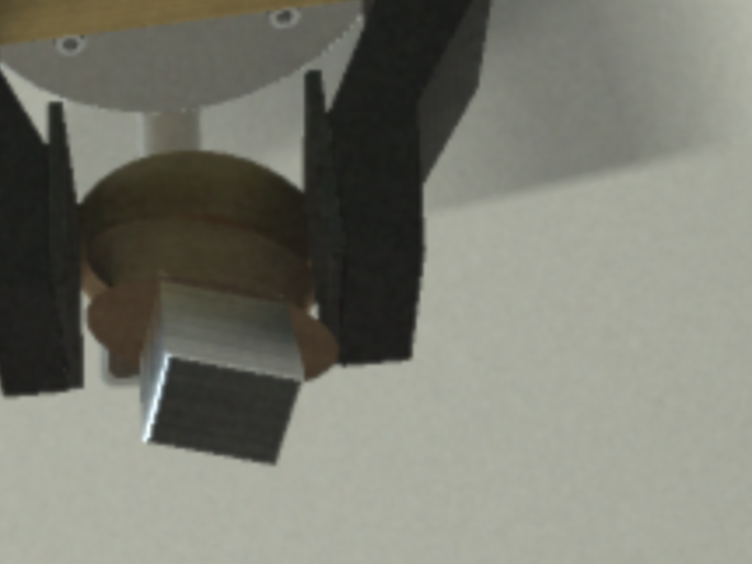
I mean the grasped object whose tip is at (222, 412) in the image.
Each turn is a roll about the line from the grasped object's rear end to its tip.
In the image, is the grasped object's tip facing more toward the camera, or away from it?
Toward

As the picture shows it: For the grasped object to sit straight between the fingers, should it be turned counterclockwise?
Yes
